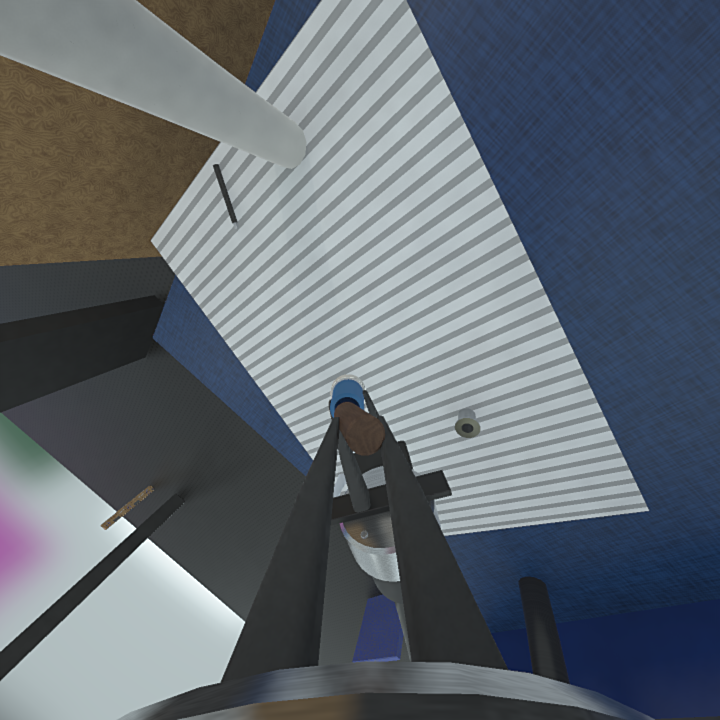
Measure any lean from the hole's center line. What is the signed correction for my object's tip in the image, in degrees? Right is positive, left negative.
8°
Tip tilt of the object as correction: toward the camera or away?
As correction, the tip should be tilted 20° toward the camera.
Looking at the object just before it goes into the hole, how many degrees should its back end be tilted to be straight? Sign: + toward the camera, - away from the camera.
-20°
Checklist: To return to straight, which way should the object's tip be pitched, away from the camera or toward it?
The tip should be pitched 20° toward the camera.
